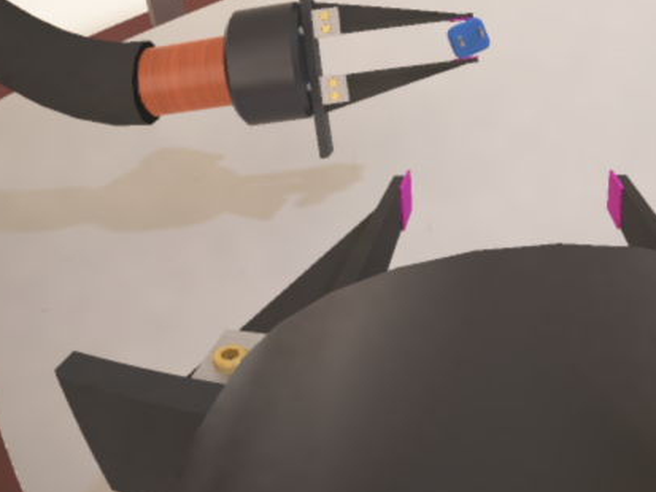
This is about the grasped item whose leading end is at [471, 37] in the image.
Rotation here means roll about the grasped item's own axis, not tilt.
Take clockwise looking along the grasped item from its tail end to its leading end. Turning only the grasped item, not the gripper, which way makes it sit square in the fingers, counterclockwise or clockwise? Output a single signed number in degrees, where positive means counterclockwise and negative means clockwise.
16
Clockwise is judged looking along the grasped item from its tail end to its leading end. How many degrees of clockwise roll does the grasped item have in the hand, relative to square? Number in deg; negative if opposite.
16
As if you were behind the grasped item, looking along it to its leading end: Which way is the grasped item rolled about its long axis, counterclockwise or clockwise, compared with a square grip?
Clockwise
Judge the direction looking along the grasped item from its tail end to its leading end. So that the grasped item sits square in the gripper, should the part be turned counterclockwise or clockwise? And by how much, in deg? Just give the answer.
Counterclockwise, 16°
